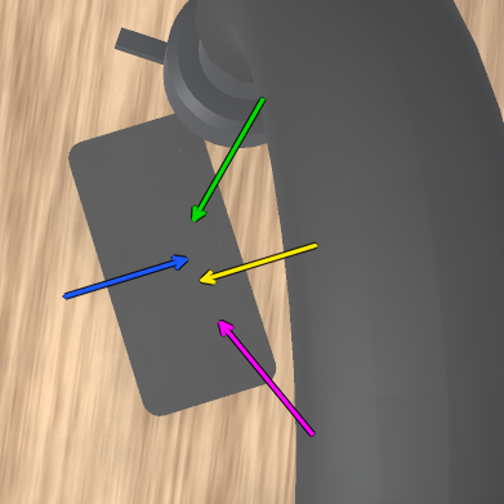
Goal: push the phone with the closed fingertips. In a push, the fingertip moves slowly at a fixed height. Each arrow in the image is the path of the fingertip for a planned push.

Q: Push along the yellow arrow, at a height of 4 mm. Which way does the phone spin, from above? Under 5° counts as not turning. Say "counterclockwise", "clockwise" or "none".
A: clockwise
